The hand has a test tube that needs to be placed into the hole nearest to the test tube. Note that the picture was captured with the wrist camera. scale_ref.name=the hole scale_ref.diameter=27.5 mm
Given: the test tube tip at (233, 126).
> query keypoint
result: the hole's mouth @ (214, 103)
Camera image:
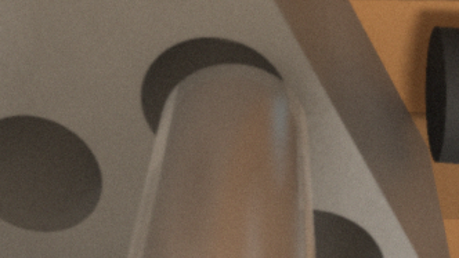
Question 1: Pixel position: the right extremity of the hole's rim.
(288, 118)
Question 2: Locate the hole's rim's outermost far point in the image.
(203, 164)
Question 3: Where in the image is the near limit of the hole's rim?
(225, 38)
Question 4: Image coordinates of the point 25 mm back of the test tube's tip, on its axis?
(225, 220)
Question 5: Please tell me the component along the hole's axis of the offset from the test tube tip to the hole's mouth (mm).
3 mm
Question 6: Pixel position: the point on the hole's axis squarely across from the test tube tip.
(212, 112)
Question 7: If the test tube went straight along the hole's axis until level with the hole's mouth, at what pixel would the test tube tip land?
(235, 116)
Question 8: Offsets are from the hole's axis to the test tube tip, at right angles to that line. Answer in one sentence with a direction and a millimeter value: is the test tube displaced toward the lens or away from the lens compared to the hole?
It is displaced 2 mm away from the lens.
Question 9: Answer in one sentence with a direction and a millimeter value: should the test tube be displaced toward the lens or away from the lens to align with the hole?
It should be displaced 2 mm toward the lens.
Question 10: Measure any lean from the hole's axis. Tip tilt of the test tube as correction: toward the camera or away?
As correction, the tip should be tilted 2° toward the camera.
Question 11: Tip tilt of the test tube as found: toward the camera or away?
As found, the tip is tilted 2° away from the camera.
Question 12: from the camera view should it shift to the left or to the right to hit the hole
to the left
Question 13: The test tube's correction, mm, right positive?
-4 mm
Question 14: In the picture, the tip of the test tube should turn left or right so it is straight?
right
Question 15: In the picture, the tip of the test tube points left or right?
left
